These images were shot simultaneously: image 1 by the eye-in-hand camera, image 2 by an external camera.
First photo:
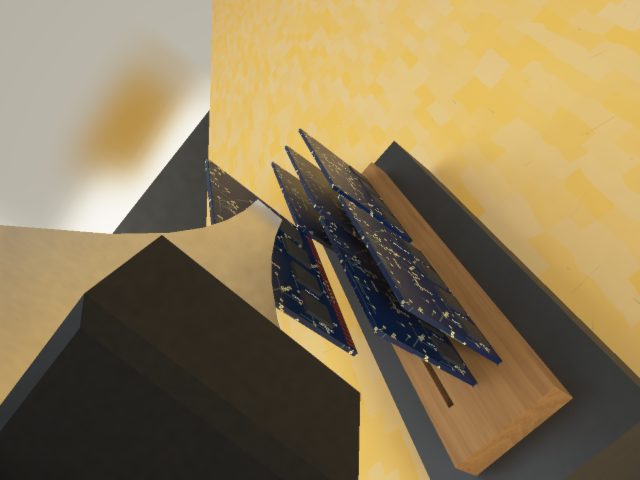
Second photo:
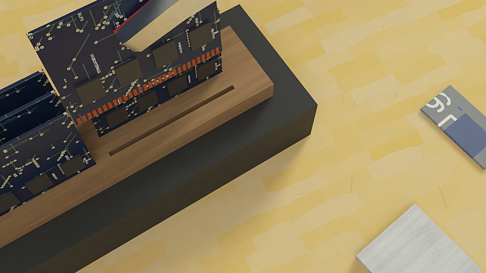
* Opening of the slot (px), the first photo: (412, 338)
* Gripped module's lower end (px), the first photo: (330, 289)
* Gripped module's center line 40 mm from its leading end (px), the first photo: (237, 223)
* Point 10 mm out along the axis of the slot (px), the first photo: (394, 328)
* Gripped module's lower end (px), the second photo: (150, 86)
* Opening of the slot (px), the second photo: (173, 119)
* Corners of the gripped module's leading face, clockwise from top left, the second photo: (77, 121), (218, 50), (220, 52), (79, 125)
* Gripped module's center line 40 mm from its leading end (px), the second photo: (128, 12)
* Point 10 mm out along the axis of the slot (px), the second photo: (170, 108)
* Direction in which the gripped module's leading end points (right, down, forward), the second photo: [0.05, 0.49, 0.87]
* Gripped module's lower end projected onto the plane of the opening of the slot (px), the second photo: (162, 130)
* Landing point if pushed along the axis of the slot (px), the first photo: (402, 329)
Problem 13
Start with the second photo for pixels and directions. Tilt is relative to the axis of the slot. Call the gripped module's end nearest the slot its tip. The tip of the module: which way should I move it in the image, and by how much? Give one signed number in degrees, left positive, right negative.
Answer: 2°
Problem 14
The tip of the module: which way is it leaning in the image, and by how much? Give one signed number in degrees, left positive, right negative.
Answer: -2°
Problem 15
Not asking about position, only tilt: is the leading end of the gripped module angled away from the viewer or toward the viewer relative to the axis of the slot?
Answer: Toward
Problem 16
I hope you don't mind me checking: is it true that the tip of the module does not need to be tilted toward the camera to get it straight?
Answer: Yes
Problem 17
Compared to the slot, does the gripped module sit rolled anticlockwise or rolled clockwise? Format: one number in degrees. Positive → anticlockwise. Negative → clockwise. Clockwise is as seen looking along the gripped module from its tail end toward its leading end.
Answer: -1
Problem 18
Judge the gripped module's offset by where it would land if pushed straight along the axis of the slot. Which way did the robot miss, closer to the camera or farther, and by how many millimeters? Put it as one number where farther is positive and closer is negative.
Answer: -3.8 mm
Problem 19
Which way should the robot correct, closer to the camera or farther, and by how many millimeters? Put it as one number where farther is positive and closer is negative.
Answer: +3.8 mm
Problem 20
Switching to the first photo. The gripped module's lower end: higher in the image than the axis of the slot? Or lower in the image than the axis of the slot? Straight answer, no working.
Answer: Higher
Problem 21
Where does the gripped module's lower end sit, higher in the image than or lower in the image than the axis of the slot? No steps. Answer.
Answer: Higher
